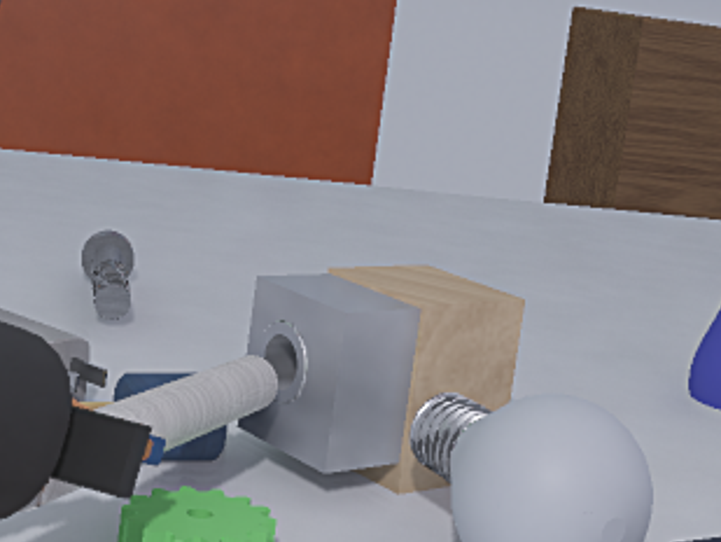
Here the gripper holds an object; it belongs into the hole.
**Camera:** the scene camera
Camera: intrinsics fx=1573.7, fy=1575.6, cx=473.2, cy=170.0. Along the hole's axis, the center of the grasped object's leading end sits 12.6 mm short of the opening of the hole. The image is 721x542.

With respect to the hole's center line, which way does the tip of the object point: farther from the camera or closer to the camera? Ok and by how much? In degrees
29° farther

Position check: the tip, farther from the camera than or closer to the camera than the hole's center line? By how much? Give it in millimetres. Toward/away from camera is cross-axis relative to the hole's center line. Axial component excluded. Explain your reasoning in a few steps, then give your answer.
Tip at [252, 382], hole at [280, 362]
Gap along the axis ≈ 12.6 mm
Pushed straight in, it lands at [284, 379]
Its miss has a component of 2.4 px closer to the camera
Scale that way ≈ 1.84 px/mm
Offset = 2.4 / 1.84 = 1.3 mm
So: 1.3 mm closer
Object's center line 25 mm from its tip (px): [217, 396]
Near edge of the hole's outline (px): [297, 360]
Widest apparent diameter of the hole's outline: 55 px
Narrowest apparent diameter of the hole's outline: 33 px
